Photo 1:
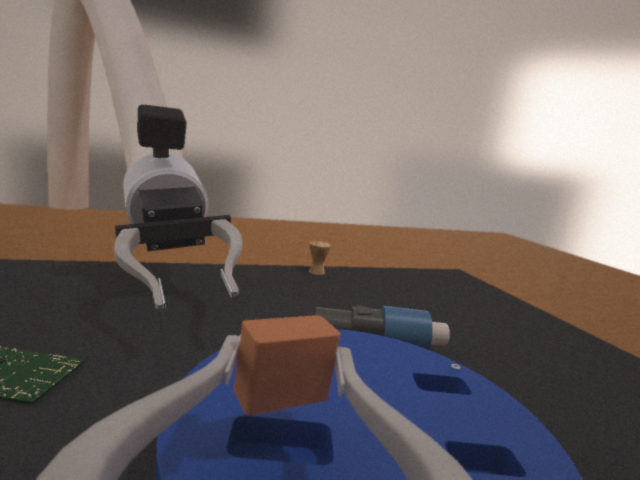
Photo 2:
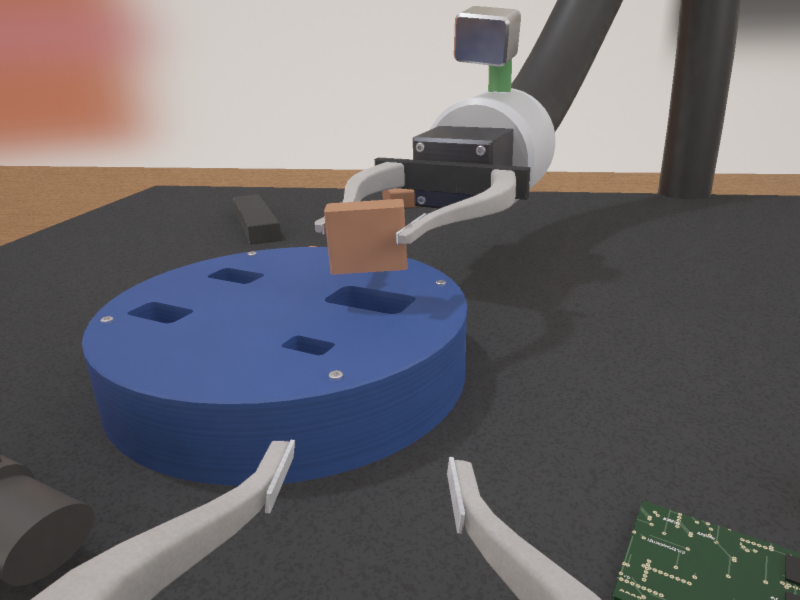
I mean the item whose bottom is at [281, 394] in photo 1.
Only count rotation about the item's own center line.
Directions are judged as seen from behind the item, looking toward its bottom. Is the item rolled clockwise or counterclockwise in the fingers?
counterclockwise
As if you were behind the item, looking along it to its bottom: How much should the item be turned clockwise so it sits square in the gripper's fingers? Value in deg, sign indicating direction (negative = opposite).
28
